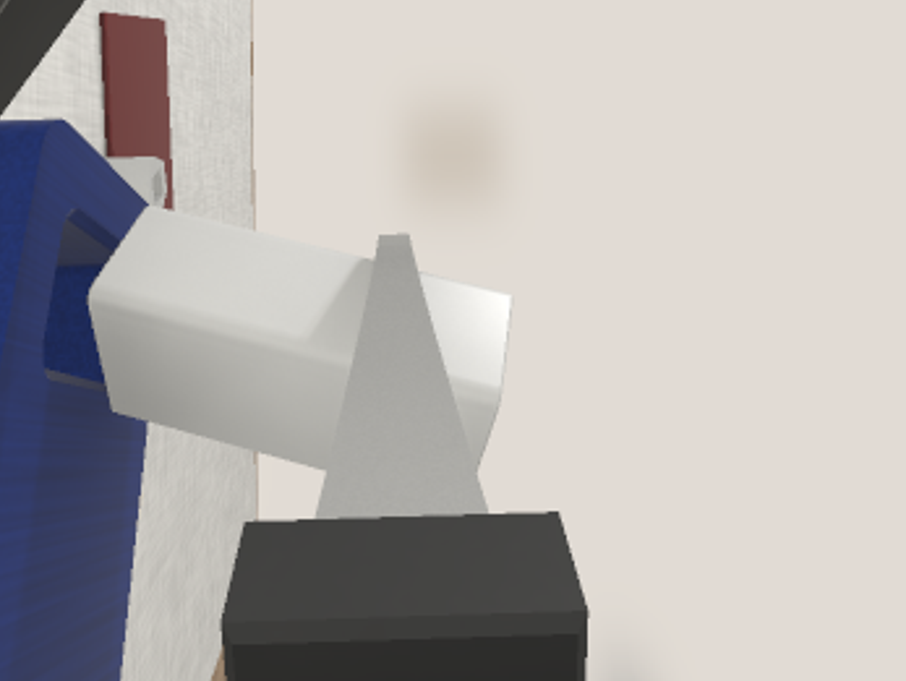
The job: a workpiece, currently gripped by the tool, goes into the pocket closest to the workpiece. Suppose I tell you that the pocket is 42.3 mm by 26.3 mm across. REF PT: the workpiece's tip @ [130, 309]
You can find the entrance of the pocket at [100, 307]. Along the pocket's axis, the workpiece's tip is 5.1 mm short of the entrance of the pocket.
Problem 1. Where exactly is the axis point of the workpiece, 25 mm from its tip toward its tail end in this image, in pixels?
[246, 340]
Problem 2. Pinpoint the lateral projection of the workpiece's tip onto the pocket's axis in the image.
[125, 307]
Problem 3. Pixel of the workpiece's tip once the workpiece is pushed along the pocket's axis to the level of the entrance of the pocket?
[105, 310]
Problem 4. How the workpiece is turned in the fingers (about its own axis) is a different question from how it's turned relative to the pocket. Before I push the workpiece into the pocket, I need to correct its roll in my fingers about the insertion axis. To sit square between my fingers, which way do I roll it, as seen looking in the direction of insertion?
Clockwise
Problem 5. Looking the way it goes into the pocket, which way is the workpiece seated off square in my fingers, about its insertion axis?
Counterclockwise
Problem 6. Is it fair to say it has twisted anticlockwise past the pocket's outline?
No
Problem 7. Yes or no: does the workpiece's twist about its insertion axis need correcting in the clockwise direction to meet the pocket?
No
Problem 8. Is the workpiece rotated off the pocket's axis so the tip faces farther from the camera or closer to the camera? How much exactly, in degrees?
3° farther
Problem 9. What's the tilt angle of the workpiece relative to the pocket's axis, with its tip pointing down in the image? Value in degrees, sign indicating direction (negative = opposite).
-15
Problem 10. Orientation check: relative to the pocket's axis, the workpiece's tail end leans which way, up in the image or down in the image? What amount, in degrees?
15° down
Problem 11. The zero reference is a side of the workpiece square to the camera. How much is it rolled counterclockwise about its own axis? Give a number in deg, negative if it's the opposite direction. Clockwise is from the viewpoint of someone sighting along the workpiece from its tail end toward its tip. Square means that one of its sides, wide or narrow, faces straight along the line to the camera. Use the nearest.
-32
